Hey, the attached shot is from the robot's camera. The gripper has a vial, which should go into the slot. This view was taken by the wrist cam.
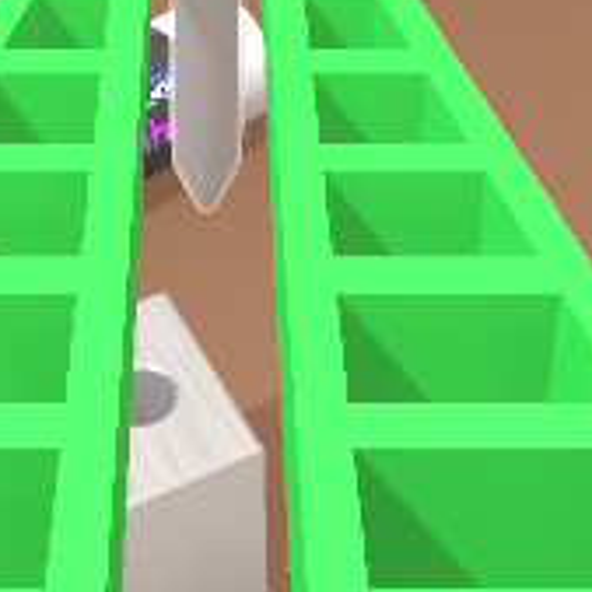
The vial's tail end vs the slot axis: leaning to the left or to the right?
right
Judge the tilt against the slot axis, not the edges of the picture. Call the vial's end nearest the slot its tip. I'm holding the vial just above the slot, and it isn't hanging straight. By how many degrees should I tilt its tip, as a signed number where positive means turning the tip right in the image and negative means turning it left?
2°
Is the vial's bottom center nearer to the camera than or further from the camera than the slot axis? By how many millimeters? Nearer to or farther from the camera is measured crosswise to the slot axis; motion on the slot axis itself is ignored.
9.5 mm nearer
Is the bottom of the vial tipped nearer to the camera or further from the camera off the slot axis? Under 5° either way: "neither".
neither
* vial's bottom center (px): (206, 207)
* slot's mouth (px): (141, 395)
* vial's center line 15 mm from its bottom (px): (206, 105)
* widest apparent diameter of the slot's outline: 70 px
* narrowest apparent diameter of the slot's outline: 56 px
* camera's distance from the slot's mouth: 22.7 cm
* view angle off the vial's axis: 48°
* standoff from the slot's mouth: 39.4 mm
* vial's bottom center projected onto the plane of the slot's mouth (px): (216, 449)
